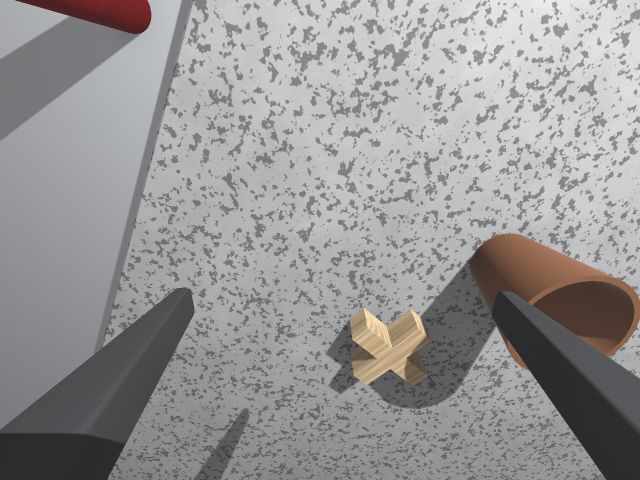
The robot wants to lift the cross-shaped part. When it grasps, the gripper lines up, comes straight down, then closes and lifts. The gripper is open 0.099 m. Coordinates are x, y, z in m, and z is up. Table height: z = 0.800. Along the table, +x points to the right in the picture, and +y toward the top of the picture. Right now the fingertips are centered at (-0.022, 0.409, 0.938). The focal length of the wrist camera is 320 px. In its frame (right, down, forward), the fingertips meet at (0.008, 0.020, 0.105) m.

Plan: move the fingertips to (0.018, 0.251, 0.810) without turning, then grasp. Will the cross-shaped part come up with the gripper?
Yes

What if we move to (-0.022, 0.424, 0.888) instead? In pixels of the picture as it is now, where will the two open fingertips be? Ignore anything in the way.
(227, 206) and (447, 208)
